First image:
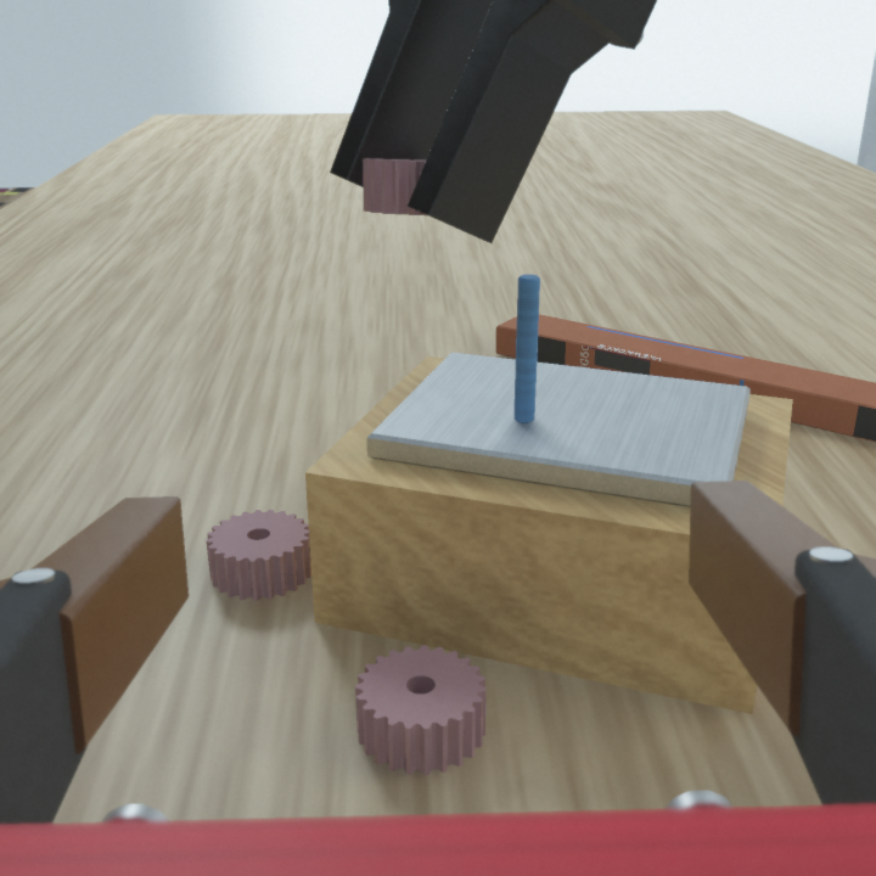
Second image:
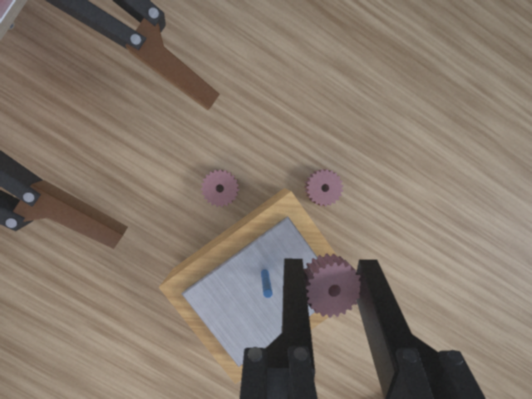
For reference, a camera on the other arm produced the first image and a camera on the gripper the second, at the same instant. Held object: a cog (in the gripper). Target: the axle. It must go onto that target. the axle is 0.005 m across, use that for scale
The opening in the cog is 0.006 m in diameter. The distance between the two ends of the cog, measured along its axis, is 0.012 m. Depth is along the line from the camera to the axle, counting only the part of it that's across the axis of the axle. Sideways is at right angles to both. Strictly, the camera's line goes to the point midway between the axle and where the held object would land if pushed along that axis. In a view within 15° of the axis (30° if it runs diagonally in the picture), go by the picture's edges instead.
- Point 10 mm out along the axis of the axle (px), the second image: (269, 301)

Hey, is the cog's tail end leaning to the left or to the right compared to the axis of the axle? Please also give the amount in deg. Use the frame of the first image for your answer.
Right, 2°

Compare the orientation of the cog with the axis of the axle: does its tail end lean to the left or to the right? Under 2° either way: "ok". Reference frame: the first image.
ok
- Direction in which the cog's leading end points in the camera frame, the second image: [-0.16, -0.20, 0.97]
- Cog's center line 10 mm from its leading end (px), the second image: (333, 289)
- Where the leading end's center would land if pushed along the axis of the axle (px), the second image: (321, 272)
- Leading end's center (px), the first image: (420, 212)
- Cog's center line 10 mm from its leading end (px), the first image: (421, 167)
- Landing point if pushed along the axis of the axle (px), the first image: (420, 258)
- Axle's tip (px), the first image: (529, 276)

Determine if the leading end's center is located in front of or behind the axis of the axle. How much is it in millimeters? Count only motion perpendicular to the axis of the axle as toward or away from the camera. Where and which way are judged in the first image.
Behind, 15.6 mm

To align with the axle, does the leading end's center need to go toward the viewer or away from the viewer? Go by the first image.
Toward

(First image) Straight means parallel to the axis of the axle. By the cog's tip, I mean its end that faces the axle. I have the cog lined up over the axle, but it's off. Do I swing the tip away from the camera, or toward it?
Away from the camera.

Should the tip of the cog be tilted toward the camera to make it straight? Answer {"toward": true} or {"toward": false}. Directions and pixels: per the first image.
{"toward": false}
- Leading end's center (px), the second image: (326, 279)
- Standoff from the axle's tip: 11.0 mm
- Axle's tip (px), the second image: (267, 293)
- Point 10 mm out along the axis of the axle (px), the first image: (530, 232)

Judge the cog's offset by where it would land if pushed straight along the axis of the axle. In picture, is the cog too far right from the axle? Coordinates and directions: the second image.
Yes

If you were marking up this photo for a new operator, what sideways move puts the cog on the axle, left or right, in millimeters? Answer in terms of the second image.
Left, 29.5 mm

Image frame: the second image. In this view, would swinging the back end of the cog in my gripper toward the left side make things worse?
No
